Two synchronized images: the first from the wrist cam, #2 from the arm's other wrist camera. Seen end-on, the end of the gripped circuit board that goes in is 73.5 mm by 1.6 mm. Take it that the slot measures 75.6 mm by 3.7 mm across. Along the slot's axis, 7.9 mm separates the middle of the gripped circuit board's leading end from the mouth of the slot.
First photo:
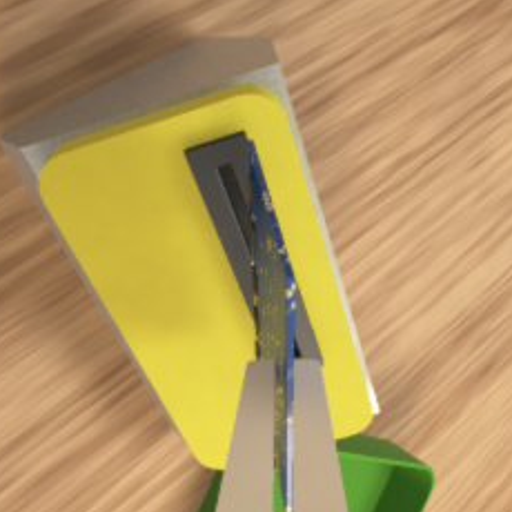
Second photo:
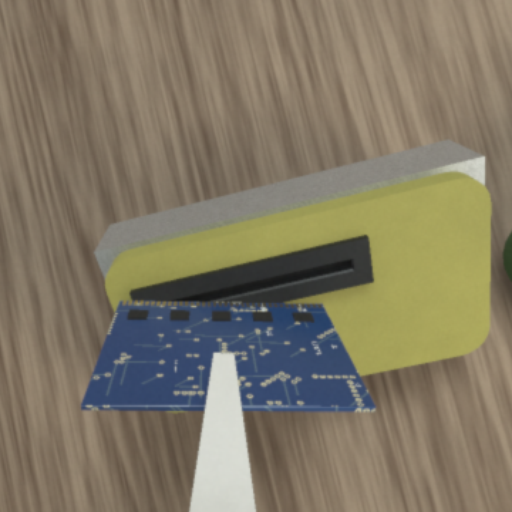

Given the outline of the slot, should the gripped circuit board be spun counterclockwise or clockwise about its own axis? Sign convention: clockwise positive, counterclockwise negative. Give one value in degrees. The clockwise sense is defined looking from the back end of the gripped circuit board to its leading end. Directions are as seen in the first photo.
-16
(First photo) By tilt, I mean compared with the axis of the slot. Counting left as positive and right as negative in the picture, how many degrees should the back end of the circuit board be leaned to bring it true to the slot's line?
4°
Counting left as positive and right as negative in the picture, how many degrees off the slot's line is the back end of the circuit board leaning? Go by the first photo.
-4°
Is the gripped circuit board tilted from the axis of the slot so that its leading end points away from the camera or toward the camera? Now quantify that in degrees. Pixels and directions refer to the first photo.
2° toward
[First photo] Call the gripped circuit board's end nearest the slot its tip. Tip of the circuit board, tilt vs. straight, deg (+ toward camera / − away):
2°
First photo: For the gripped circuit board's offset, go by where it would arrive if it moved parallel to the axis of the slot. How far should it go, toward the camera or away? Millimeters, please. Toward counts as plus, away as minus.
-11 mm
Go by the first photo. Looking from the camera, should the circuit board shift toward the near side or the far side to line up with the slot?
Far side
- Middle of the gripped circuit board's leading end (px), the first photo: [254, 257]
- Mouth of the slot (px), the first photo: [263, 273]
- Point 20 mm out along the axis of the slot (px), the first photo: [267, 310]
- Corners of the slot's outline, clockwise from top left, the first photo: [216, 169], [229, 165], [300, 356], [290, 359]
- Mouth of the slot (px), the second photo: [251, 288]
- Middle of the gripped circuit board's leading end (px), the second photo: [222, 304]
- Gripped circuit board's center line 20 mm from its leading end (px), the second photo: [224, 328]
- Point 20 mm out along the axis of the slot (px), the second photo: [254, 313]
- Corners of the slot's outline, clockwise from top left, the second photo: [153, 305], [351, 260], [352, 269], [156, 314]
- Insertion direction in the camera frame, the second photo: [-0.01, -0.50, 0.87]
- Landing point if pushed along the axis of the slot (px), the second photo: [222, 294]
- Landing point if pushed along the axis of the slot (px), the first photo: [253, 244]
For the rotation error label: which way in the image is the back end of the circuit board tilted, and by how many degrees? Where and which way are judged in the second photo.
Right, 2°
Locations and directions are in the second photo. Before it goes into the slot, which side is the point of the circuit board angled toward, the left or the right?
It's angled toward the left.
